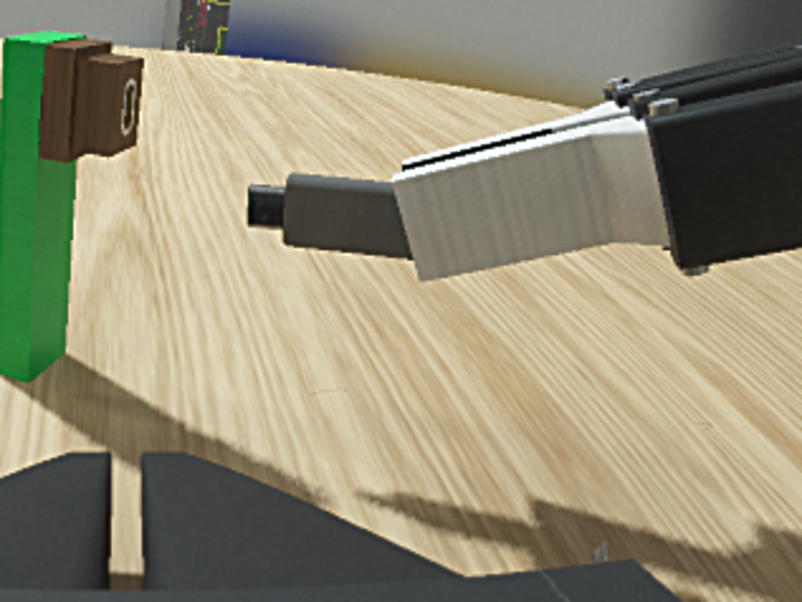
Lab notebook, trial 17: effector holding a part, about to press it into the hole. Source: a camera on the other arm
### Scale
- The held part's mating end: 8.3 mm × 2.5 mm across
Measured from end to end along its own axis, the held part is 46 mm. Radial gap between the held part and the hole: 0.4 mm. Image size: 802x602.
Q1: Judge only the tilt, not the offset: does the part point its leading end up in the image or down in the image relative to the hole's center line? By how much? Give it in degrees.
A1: down, 7°
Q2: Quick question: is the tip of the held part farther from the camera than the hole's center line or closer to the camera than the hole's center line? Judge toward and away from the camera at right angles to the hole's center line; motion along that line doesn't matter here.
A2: farther
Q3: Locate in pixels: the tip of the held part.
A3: (248, 205)
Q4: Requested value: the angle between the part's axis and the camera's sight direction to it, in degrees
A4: 81°
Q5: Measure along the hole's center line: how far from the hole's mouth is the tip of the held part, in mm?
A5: 25 mm
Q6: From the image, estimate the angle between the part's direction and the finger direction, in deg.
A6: 22°
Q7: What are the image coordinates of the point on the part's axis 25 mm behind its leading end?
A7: (384, 219)
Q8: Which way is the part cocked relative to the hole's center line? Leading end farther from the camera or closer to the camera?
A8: closer
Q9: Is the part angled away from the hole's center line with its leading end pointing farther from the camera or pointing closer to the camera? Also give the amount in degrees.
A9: closer, 5°
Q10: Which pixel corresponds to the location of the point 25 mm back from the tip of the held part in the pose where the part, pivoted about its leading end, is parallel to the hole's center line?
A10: (380, 236)
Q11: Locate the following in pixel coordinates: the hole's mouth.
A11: (128, 107)
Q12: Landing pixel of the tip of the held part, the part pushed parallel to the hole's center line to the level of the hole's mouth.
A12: (126, 179)
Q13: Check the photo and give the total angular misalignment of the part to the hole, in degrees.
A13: 9°
